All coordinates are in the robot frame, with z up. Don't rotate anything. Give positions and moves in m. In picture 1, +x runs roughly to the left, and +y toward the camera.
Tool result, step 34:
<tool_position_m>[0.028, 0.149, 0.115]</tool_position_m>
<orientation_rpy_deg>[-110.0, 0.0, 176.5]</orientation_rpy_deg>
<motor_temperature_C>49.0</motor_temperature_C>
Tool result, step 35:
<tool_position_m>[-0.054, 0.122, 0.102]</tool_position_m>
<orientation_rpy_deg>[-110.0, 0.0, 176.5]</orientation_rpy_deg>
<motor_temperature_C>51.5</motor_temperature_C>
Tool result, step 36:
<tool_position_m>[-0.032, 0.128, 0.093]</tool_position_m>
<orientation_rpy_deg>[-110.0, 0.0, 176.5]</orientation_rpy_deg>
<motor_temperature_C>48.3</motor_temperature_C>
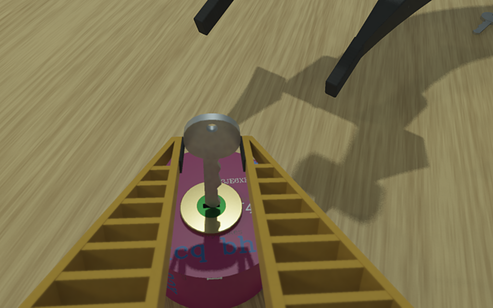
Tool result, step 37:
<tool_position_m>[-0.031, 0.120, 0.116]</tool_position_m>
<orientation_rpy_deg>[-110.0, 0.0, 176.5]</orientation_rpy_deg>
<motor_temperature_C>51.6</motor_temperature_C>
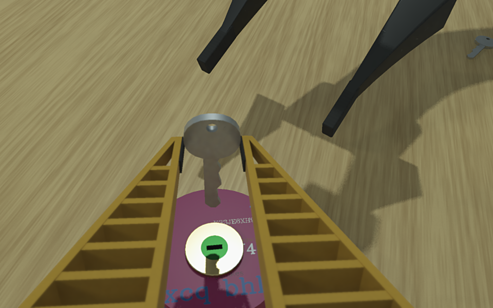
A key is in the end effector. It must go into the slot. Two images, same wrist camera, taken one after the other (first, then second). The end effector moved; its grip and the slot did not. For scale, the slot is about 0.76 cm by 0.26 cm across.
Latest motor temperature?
51.6 C
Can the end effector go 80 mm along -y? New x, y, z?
[-0.031, 0.040, 0.116]
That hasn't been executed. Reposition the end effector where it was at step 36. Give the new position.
[-0.032, 0.128, 0.093]
